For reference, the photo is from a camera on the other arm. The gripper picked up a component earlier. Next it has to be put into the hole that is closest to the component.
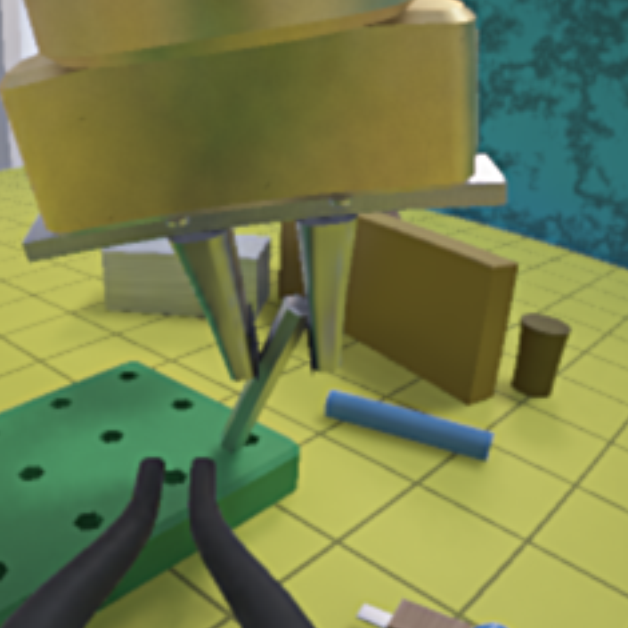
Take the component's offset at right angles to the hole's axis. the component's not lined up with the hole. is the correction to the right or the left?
to the right
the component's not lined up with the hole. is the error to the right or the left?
to the left
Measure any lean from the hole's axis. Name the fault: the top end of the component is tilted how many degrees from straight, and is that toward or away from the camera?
20 degrees toward the camera
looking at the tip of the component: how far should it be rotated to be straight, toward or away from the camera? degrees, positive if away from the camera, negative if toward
-20°
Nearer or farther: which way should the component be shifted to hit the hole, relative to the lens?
Farther
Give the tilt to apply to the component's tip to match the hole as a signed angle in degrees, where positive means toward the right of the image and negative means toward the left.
+17°
